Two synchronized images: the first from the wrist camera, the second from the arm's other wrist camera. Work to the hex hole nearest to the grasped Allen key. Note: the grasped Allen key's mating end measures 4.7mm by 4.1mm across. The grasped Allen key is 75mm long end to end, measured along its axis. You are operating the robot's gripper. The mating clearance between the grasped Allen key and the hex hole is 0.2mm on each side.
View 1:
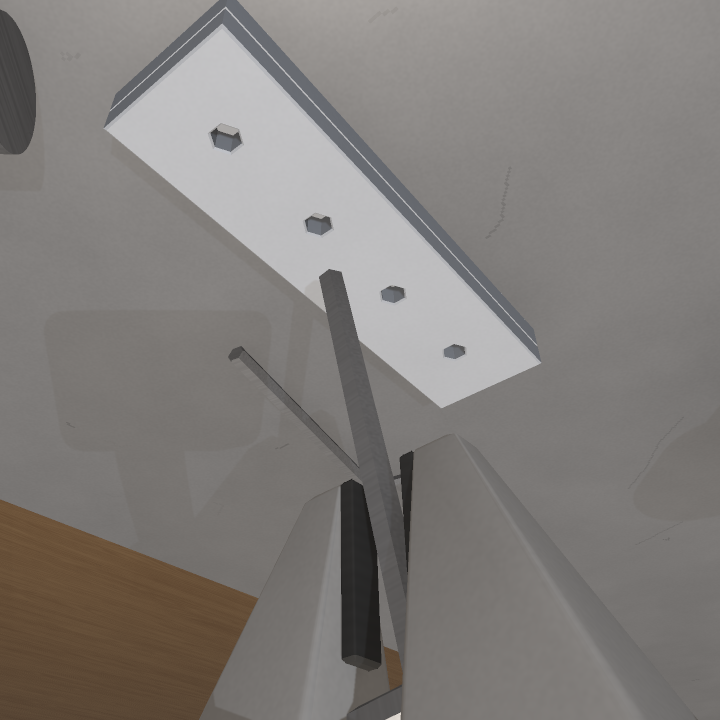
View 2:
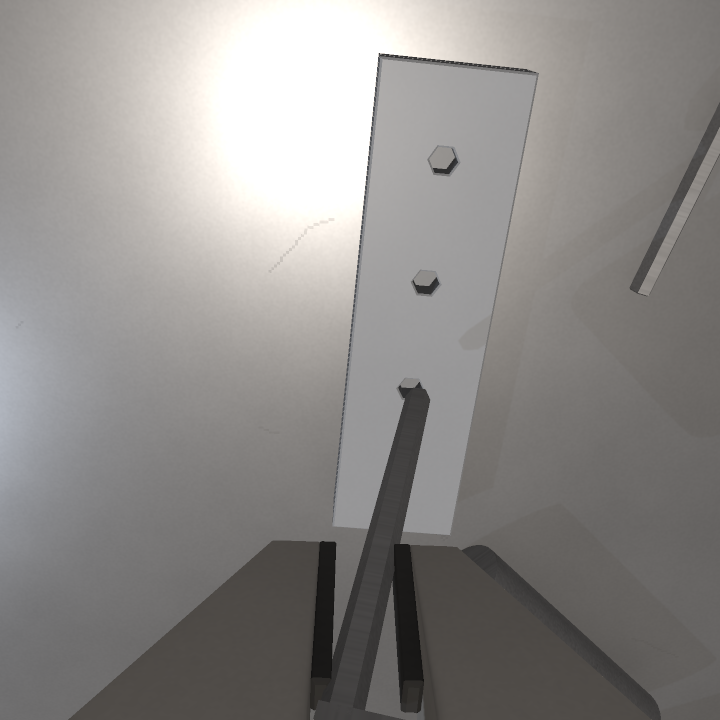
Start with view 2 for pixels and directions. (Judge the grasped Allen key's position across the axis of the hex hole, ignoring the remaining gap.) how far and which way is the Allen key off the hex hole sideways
1 mm right
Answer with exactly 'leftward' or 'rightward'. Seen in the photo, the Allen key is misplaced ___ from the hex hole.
rightward
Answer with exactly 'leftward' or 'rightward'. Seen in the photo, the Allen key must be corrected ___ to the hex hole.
leftward
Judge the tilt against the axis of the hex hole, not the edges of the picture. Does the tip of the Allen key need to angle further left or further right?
Further left
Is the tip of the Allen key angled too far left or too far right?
Too far right
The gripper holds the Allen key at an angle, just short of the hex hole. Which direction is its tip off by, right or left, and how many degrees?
Right, 11 degrees
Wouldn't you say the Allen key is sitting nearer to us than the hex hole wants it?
Yes
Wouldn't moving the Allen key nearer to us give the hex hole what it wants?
No
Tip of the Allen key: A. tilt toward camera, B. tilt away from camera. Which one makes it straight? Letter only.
A
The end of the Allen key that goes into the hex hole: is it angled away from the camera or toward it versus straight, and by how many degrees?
Away from the camera, 3°
